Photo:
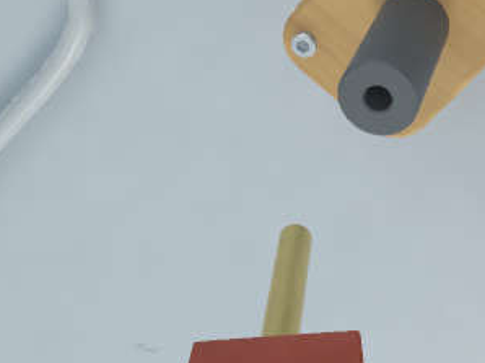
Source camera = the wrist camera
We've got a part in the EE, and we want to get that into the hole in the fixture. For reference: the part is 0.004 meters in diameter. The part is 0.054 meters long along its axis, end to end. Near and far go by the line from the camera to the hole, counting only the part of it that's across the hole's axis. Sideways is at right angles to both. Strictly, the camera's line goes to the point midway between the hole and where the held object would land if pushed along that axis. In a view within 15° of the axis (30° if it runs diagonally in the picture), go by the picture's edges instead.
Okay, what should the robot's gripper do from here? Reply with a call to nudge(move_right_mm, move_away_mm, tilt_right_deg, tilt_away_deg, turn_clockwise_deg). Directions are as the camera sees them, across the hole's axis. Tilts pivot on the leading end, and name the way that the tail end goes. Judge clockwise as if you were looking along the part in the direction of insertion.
nudge(1.7, 2.5, -9, 8, 0)
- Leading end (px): (295, 237)
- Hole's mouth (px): (377, 99)
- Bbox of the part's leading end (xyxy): [279, 222, 312, 252]
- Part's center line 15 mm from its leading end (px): (284, 310)
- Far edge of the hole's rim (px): (372, 110)
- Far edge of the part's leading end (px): (289, 250)
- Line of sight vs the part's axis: 31°
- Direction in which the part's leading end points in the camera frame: [0.09, -0.27, 0.96]
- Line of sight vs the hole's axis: 29°
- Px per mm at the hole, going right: 6.5
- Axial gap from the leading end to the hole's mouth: 4.35 cm
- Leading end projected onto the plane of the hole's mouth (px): (373, 81)
